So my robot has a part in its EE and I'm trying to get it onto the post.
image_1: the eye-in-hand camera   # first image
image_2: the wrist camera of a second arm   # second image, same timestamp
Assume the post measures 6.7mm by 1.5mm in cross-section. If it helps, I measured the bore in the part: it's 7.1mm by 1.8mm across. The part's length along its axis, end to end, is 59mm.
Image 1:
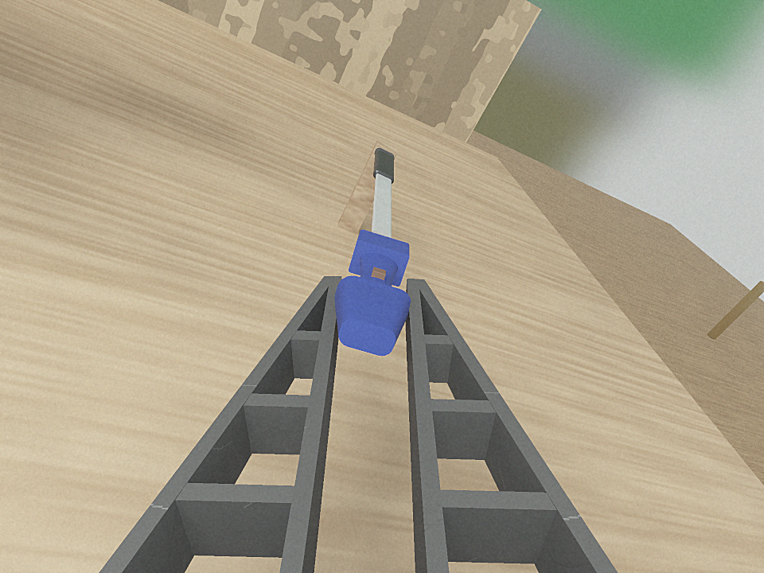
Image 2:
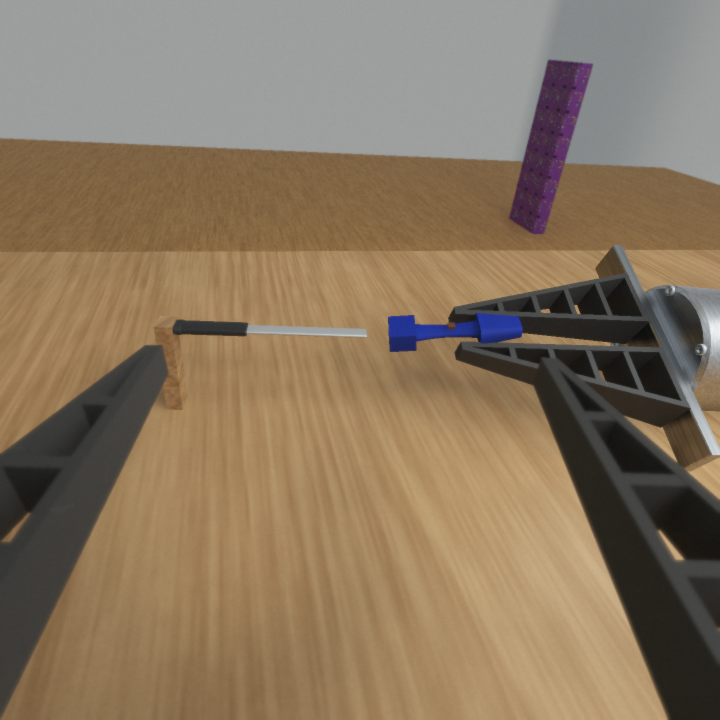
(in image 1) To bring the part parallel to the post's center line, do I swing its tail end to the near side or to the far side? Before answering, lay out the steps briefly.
If it were straight, the part would be seen about 27° from end-on
It's seen about 16° from end-on
Its tail end leans 27 - 16 = 11° to the near side, so its leading end points to the far side
Final answer: far side
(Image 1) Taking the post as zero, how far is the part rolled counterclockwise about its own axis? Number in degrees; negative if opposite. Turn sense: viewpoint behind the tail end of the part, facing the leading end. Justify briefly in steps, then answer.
Across its leading end, its midline runs from [356, 243] to [404, 258]
Matched to the post, that would run from [357, 240] to [403, 262]
So it's rolled about 9° counterclockwise
Final answer: +9
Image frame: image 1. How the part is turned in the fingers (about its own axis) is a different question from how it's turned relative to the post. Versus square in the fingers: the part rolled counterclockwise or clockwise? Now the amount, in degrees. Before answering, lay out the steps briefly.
Across its leading end, its midline runs from [356, 243] to [404, 258]
Square in the fingers, that would run from [355, 250] to [406, 252]
So it's rolled about 15° clockwise
Final answer: clockwise, 15°
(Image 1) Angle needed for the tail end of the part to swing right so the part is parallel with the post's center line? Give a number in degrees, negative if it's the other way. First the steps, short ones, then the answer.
Leading end at [380, 251]
50 mm back along its center line: [370, 319]
If it were straight, that would be at [376, 359]
The difference has a component of 7.9 px left
At about 4.79 px/mm, that's 7.9 / 4.79 = 1.6 mm
Its tail end leans asin(1.6 / 50) = 2° that way, so its leading end points right
Final answer: +2
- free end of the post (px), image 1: [381, 236]
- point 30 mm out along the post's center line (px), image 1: [379, 285]
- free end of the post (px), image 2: [366, 333]
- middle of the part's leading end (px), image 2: [388, 334]
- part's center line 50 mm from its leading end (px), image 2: [499, 327]
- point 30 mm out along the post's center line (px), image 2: [430, 335]
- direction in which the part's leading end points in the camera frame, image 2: [-1.00, 0.05, 0.07]
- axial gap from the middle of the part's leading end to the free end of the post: 10.4 mm
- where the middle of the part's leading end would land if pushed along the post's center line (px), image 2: [366, 333]
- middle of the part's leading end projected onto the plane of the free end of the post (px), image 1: [381, 235]
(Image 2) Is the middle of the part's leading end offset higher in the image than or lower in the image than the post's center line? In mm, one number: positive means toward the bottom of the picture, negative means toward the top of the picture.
0.0
